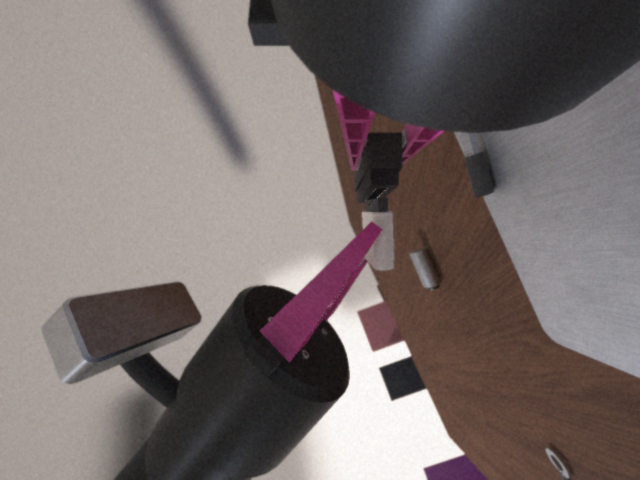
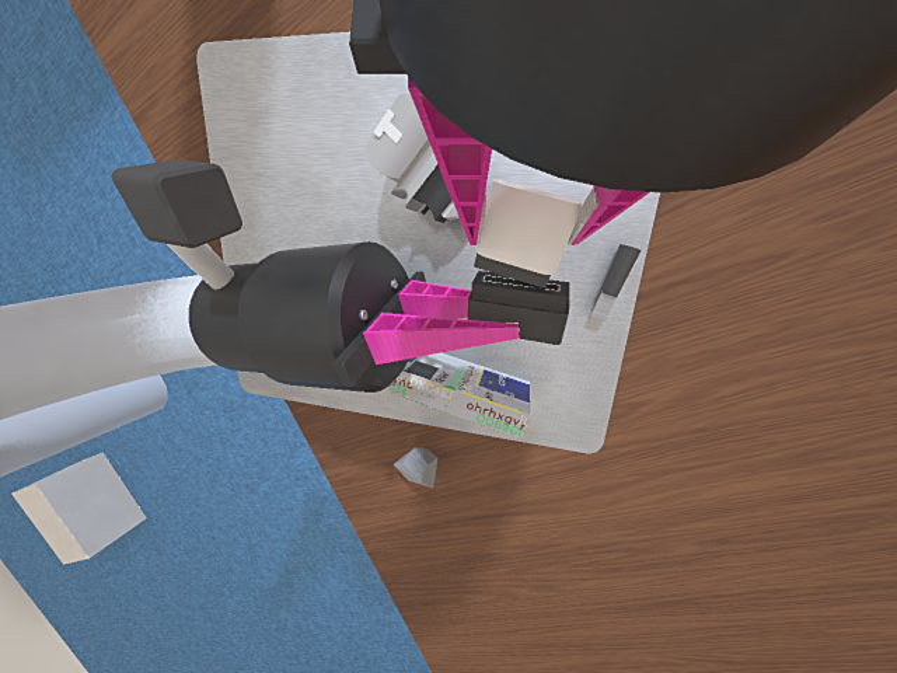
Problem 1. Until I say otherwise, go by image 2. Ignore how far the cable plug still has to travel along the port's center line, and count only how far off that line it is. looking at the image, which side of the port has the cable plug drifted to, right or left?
left
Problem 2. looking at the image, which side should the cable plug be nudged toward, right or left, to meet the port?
right
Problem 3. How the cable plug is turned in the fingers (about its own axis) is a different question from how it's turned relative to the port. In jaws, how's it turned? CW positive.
+17°
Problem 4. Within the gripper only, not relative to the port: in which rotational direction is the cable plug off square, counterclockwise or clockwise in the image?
Clockwise
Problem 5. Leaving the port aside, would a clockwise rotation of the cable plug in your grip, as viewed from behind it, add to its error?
Yes
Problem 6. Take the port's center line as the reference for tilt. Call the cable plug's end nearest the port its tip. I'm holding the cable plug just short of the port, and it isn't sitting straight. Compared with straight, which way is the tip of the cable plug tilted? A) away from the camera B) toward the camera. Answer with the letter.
B
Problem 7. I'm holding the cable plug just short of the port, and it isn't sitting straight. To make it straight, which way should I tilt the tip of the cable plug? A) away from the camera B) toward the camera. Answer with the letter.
A
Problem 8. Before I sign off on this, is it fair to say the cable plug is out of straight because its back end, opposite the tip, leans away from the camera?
Yes
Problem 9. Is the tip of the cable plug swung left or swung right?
It's swung left.
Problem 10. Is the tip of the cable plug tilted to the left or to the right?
The tip is tilted to the left.
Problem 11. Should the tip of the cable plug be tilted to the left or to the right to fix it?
The tip should be tilted to the right.
